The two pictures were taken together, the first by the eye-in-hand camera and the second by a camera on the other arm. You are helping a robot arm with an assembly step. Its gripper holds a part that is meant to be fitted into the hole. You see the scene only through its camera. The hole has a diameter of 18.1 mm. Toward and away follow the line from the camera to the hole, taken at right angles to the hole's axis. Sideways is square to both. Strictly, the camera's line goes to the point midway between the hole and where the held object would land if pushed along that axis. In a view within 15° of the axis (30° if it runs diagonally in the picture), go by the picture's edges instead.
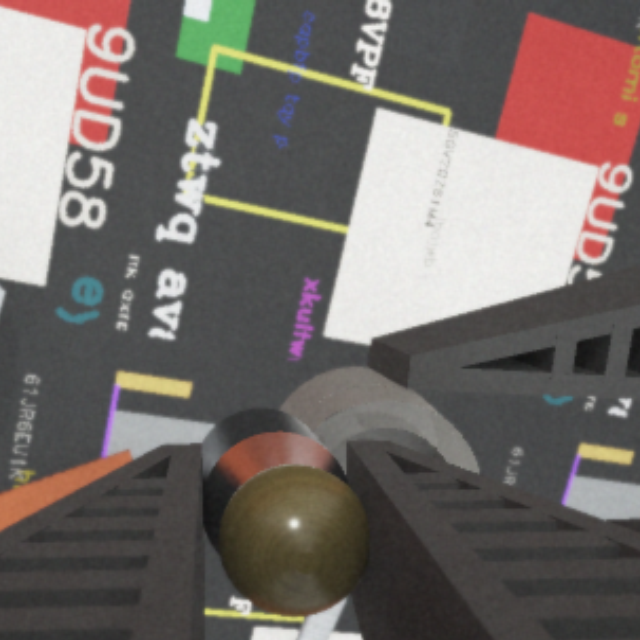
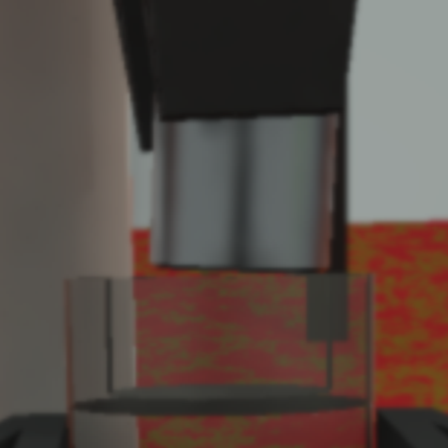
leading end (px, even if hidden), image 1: [259, 473]
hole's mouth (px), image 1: [382, 500]
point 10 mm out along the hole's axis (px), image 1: [398, 525]
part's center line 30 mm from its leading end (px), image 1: [296, 544]
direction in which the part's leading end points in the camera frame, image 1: [-0.10, -0.25, 0.96]
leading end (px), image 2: [238, 270]
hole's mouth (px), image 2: [218, 276]
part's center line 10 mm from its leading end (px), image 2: [243, 155]
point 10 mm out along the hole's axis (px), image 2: [216, 147]
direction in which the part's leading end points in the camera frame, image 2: [-0.03, 0.98, 0.19]
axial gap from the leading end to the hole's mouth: 0.001 m
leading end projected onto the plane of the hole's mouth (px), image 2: [238, 277]
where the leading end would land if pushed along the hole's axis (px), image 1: [258, 472]

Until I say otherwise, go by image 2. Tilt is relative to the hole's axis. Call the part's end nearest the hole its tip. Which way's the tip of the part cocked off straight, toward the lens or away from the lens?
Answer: Away

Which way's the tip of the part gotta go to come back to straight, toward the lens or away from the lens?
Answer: Toward

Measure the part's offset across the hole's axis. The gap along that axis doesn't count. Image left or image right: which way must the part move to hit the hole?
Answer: Image left

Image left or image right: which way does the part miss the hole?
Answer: Image right

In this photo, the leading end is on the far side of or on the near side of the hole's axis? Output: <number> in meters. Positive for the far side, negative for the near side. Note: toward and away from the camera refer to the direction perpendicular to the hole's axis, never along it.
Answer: 0.016

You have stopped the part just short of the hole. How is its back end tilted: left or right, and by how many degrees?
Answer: Right, 2.8°

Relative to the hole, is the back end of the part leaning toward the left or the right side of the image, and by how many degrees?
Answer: Toward the right side, 2.8 degrees
